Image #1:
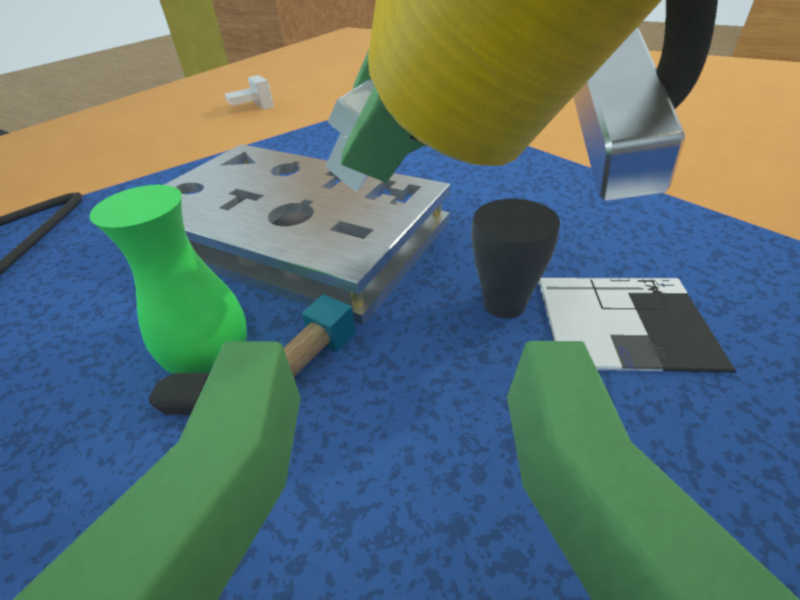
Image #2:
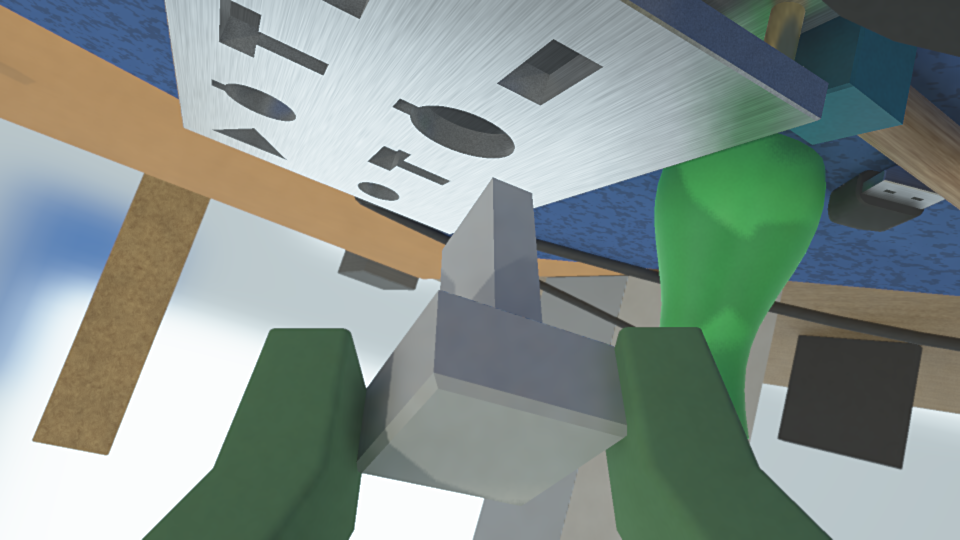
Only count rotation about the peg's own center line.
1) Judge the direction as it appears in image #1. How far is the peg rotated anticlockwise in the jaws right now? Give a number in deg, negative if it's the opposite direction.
-28
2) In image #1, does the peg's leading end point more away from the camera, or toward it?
away
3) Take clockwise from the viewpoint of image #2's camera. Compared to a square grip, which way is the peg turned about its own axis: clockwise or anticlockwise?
clockwise
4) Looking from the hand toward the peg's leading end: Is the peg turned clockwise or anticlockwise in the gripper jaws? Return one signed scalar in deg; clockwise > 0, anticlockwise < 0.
28
